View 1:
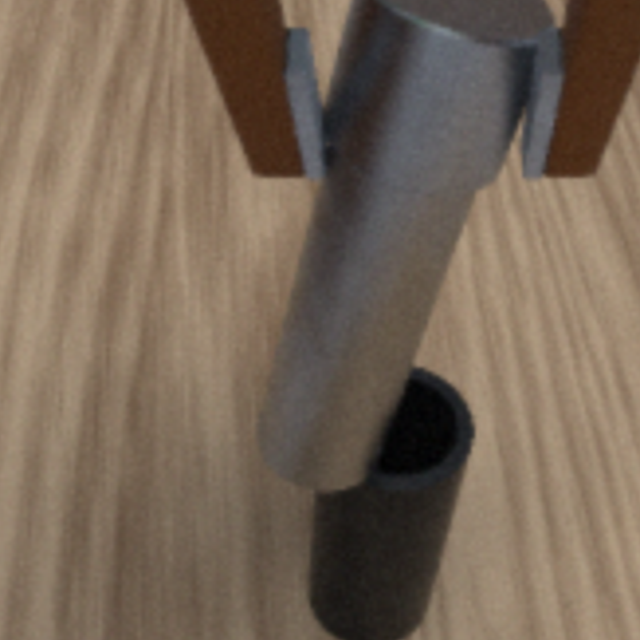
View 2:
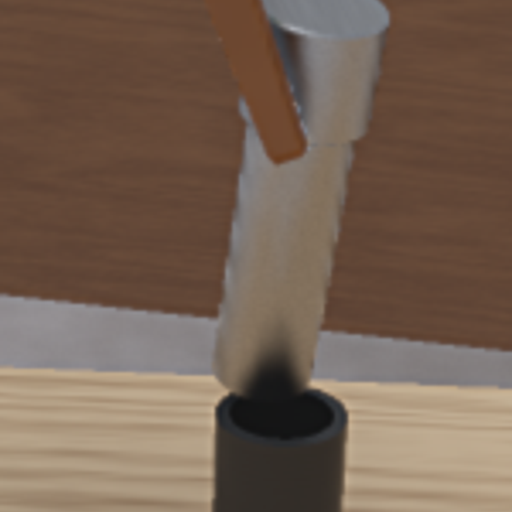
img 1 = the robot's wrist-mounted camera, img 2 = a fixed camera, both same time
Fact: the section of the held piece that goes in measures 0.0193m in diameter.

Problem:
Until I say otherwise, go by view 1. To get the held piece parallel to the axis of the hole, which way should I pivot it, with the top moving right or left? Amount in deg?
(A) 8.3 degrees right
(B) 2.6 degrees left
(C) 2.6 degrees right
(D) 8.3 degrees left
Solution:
D

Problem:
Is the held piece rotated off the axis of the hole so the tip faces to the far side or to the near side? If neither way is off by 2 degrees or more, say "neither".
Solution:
near side

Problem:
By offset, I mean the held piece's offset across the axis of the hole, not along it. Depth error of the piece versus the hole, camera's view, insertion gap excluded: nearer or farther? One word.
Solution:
nearer

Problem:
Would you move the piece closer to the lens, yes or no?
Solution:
No
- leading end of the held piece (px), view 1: [317, 442]
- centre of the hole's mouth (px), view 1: [397, 424]
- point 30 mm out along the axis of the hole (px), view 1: [418, 297]
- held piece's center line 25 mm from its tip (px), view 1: [353, 324]
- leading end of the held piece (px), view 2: [261, 370]
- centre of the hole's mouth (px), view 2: [281, 413]
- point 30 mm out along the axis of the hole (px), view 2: [288, 265]
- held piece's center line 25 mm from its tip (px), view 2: [279, 263]
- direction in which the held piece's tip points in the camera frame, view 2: [-0.15, 0.82, 0.55]
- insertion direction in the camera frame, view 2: [-0.05, 0.91, 0.40]
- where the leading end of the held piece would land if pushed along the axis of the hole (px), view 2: [261, 380]
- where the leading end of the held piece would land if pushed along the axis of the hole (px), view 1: [316, 449]

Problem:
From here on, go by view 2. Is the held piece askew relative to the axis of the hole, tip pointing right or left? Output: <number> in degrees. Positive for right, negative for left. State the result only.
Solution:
-5.9

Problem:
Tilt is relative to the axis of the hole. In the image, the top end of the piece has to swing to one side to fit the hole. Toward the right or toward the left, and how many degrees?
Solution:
Toward the left, 5.9°
